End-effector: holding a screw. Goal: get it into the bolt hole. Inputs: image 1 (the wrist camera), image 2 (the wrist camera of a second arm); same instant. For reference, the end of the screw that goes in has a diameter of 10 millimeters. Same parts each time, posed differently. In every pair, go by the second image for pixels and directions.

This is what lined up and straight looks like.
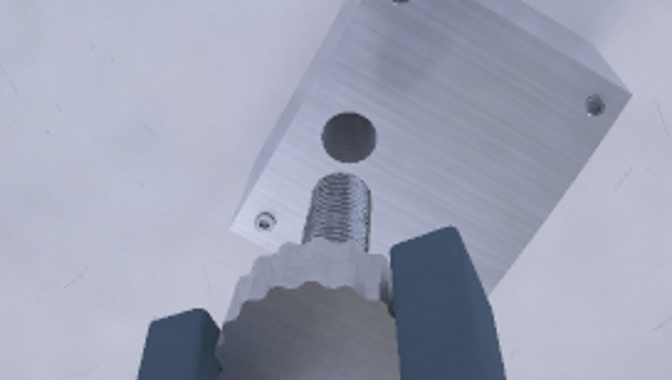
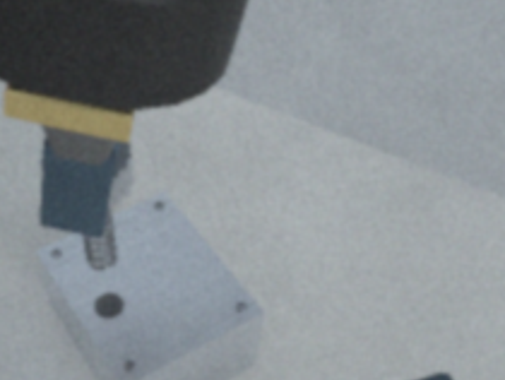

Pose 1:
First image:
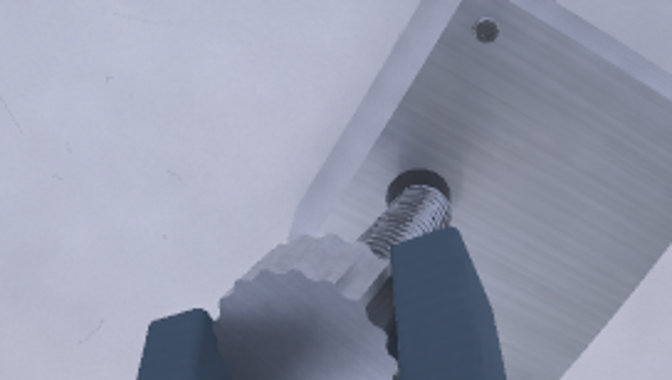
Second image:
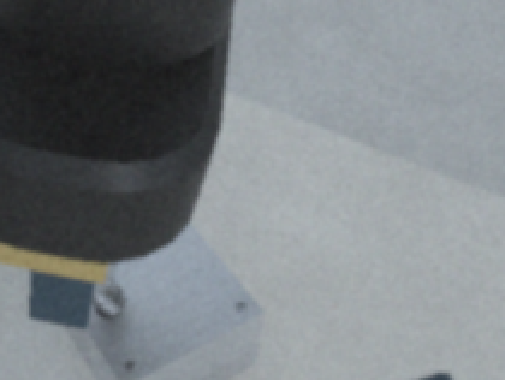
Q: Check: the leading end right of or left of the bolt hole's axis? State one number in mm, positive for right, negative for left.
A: 2
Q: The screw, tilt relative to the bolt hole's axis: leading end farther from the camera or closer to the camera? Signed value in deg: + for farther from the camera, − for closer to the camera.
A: 14
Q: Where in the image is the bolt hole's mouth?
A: (108, 305)
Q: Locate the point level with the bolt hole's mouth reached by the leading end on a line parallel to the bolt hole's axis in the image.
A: (113, 305)
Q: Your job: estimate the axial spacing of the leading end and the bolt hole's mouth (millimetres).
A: 2

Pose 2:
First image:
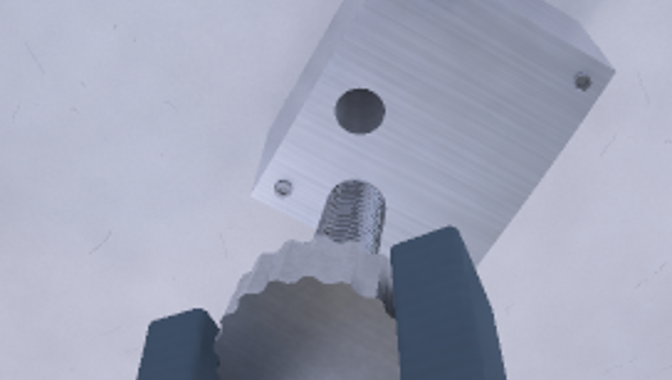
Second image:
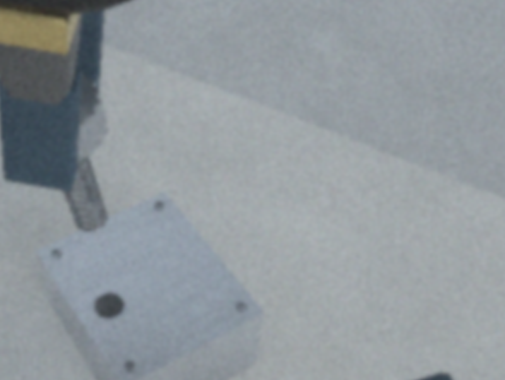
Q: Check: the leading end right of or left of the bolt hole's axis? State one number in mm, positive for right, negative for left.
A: -1
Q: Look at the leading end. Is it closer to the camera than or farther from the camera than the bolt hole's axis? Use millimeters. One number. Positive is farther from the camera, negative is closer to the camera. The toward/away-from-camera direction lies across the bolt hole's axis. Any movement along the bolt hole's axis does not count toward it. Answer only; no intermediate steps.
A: 1
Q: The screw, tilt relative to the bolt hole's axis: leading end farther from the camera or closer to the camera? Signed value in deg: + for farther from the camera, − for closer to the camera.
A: 1
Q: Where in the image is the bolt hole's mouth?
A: (108, 305)
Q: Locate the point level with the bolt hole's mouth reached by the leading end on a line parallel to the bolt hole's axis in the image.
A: (104, 303)
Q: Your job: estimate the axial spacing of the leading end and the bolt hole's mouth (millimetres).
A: 43

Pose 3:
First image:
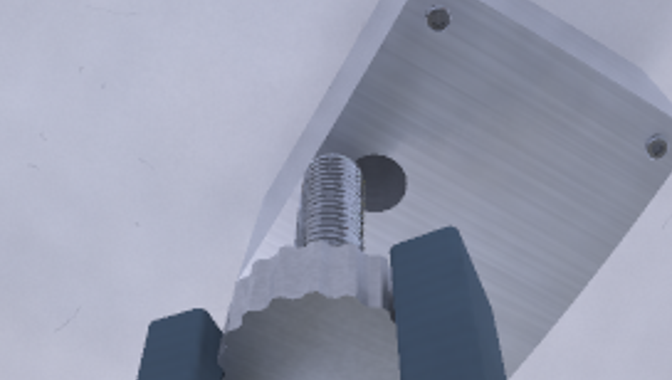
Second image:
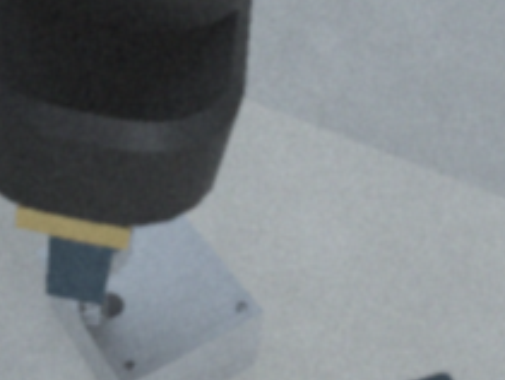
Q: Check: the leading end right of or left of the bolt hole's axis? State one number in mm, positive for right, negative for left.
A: -6
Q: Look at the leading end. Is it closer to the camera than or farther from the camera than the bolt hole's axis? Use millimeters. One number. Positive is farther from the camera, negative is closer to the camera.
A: -4
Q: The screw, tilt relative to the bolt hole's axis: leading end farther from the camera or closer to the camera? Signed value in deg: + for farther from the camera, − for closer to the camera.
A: 2
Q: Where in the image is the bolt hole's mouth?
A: (108, 305)
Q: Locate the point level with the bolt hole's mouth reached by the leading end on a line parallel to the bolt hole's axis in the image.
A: (93, 317)
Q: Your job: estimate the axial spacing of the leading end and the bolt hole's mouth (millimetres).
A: 3

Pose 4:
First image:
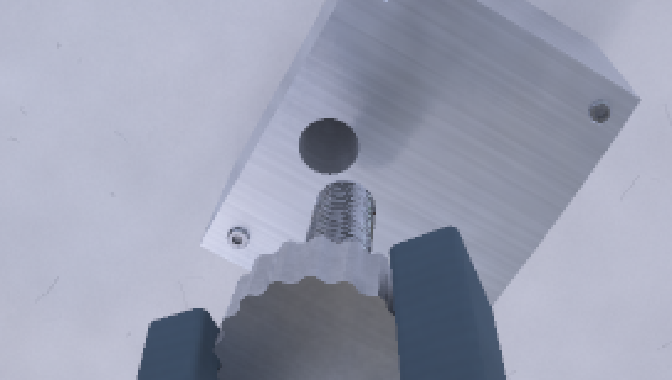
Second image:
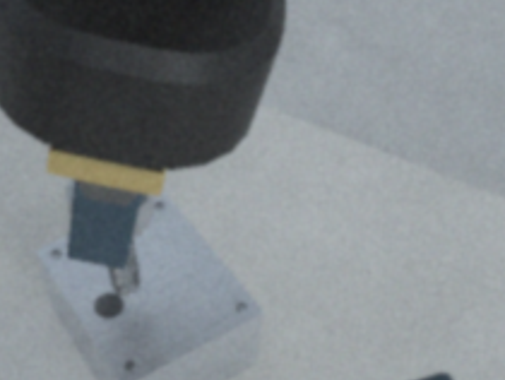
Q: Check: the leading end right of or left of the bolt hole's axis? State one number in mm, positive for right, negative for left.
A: 7
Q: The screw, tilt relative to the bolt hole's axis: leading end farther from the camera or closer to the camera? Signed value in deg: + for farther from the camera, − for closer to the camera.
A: -1
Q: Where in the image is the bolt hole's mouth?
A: (108, 305)
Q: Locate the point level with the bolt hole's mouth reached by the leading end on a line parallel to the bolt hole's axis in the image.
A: (128, 304)
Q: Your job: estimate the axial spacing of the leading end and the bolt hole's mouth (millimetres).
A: 11
